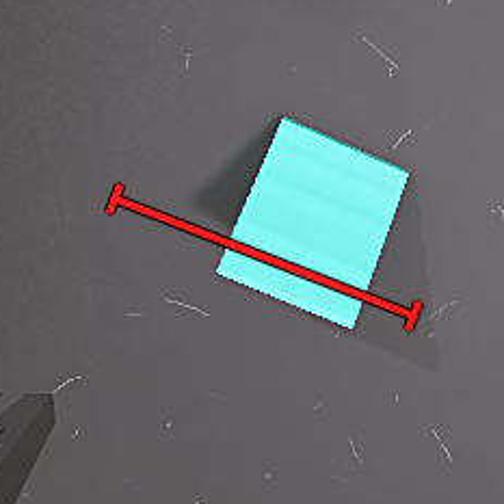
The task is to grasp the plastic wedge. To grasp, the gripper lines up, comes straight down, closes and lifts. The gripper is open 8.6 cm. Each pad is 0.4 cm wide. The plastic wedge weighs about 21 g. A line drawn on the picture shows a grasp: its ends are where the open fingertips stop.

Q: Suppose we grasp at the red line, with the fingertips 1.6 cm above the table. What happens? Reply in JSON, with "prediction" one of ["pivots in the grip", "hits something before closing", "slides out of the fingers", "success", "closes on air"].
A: {"prediction": "success"}
